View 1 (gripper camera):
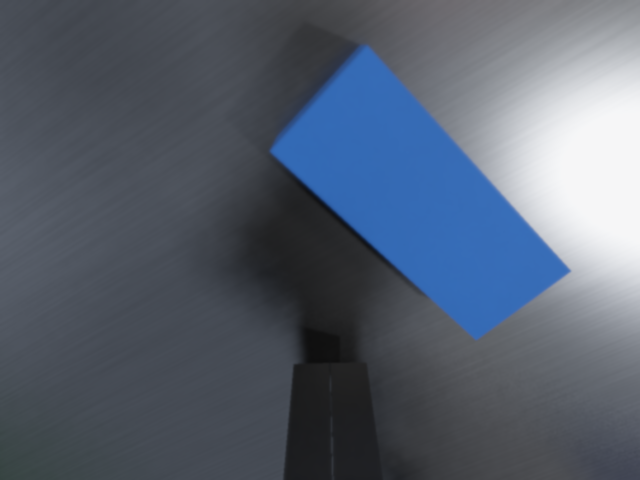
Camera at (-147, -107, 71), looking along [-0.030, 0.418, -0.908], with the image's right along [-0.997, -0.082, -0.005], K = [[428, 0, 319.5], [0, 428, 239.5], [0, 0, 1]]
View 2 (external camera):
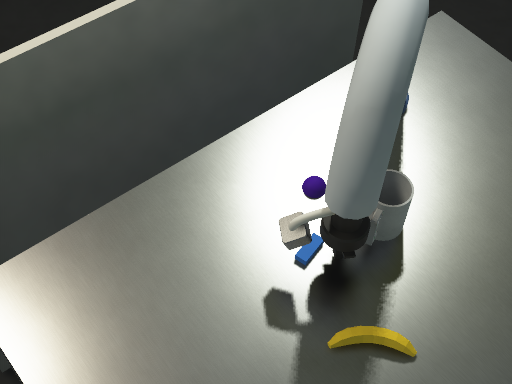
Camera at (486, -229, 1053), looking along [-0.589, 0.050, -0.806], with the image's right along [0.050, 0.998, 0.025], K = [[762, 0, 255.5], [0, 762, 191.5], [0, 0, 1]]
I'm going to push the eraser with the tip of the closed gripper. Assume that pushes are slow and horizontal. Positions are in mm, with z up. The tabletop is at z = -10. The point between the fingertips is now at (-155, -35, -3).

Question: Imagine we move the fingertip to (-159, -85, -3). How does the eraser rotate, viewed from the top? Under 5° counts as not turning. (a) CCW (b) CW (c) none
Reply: b
